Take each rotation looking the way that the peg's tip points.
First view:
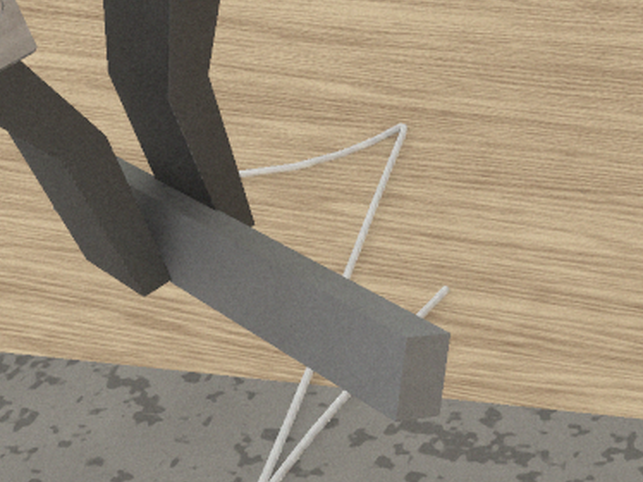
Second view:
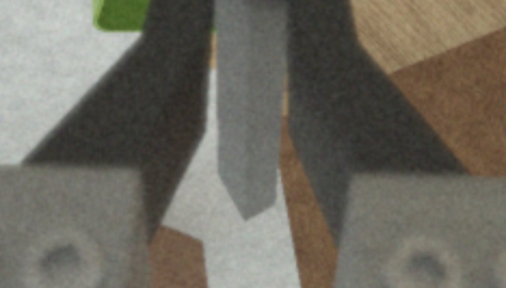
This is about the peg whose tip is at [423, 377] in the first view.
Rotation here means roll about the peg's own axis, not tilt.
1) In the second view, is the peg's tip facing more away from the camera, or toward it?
away
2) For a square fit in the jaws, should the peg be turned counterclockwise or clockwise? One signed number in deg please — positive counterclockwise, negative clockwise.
-31
